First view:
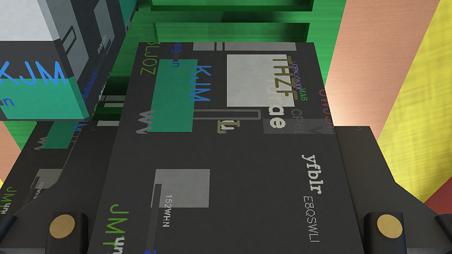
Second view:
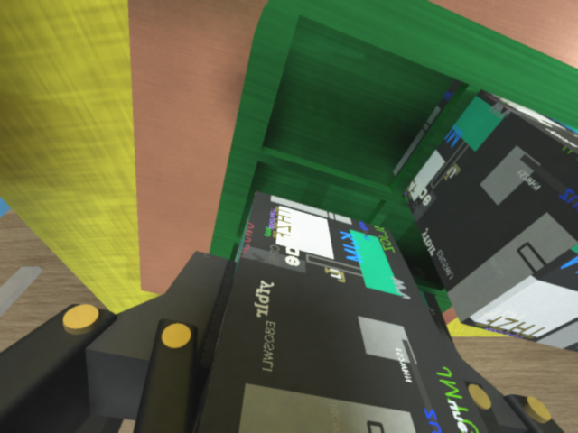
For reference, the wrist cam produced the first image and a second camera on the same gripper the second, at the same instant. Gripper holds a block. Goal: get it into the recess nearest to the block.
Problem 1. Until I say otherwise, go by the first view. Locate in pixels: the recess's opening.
x=230, y=73
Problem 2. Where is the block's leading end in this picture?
x=226, y=88
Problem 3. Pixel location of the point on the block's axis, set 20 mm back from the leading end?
x=226, y=140
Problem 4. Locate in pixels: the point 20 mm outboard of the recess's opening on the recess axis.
x=231, y=112
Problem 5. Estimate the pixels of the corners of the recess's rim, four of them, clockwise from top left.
x=152, y=22, x=309, y=22, x=293, y=114, x=167, y=113
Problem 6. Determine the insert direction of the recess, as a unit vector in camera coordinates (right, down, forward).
[0.00, -0.70, 0.71]
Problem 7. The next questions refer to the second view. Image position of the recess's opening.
x=305, y=220
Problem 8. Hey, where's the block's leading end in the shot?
x=306, y=250
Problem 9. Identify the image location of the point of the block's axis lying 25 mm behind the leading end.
x=309, y=307
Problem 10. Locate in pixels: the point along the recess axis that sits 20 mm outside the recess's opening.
x=305, y=259
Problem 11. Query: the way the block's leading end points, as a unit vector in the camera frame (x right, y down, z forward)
[0.01, -0.55, 0.84]
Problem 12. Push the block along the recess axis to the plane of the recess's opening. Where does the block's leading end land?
x=306, y=227
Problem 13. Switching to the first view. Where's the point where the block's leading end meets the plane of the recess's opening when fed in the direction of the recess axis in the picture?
x=226, y=65
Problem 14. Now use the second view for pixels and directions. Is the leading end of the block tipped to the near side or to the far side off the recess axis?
Far side
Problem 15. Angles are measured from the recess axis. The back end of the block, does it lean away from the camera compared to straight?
No
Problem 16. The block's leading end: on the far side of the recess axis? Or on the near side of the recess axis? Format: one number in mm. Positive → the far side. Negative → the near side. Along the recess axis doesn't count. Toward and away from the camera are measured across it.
3.7
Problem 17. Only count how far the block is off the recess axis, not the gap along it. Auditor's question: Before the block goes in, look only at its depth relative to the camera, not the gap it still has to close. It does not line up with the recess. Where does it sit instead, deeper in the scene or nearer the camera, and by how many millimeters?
Deeper in the scene, 3.7 mm
